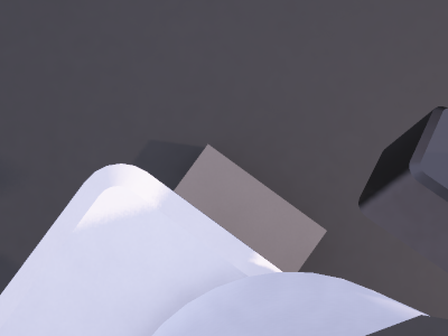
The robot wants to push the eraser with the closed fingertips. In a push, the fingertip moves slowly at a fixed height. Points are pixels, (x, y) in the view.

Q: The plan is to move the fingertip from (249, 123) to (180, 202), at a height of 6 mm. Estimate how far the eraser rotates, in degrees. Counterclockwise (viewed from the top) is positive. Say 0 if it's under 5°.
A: 50
